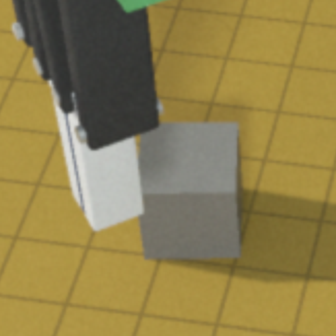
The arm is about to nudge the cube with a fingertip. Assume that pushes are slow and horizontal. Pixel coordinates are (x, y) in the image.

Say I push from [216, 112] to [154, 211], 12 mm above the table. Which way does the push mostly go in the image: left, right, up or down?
down

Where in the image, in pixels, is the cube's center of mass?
[191, 190]

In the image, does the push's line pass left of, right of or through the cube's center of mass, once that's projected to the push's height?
Left of it

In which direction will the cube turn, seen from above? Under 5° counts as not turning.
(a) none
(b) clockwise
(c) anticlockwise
c
